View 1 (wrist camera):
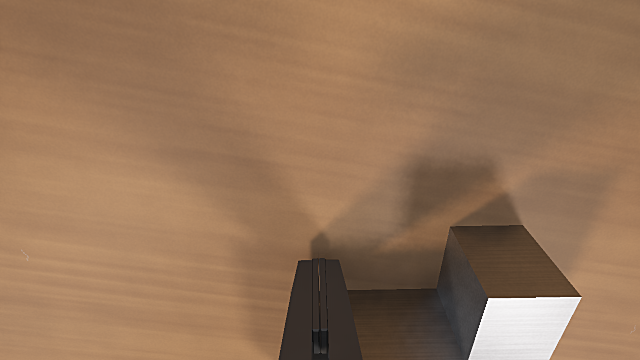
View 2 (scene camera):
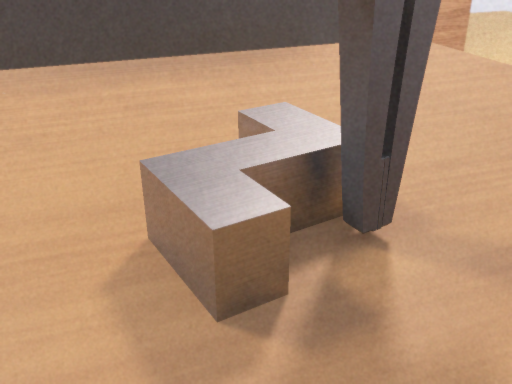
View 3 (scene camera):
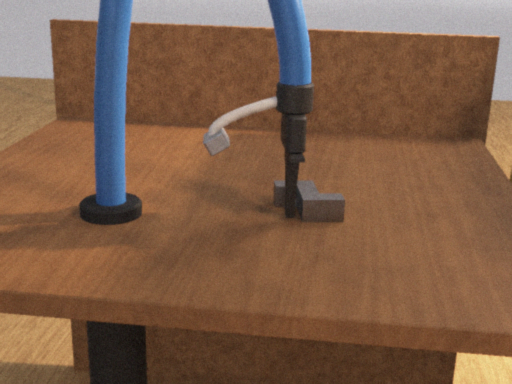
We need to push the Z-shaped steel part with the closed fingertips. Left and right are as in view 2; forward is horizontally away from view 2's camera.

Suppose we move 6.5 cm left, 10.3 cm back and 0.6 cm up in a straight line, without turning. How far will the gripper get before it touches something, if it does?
About 4.5 cm
